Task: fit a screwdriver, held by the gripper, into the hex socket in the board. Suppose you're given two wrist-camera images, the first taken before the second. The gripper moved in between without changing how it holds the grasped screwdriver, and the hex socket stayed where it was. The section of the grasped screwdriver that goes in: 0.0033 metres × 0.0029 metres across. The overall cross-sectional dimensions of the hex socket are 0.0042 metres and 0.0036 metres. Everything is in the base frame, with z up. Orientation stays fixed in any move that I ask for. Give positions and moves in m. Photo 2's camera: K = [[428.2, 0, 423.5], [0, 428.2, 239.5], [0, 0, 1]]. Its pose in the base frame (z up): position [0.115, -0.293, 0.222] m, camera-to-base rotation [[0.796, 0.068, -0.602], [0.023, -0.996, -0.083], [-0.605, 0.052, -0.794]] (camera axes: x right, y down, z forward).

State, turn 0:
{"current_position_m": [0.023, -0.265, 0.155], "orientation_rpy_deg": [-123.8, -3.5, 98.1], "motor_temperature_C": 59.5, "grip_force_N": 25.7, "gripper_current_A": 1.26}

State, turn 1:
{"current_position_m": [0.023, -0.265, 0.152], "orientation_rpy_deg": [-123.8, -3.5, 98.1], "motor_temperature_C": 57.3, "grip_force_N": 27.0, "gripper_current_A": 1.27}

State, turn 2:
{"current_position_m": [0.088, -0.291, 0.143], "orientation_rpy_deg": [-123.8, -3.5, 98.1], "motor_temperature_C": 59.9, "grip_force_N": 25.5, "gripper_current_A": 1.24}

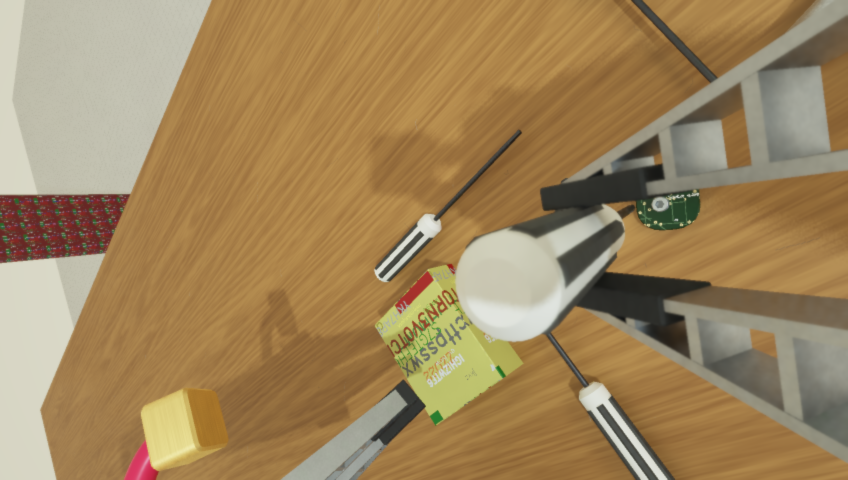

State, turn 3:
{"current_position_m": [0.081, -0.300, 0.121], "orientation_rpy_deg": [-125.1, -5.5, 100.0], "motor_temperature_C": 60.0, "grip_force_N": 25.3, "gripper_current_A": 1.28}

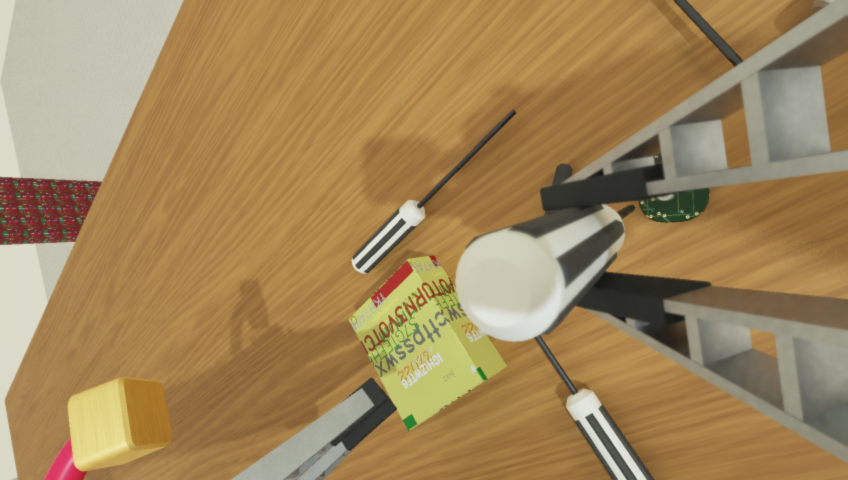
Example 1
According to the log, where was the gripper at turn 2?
[0.088, -0.291, 0.143]
